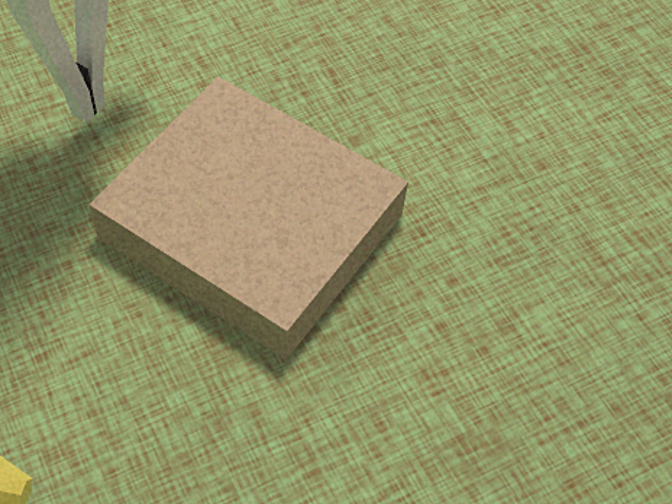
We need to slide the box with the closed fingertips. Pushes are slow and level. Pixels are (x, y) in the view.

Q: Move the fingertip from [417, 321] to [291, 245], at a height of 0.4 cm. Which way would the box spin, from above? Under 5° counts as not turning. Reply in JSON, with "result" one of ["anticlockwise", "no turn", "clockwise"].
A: {"result": "no turn"}

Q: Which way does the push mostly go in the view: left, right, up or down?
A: left
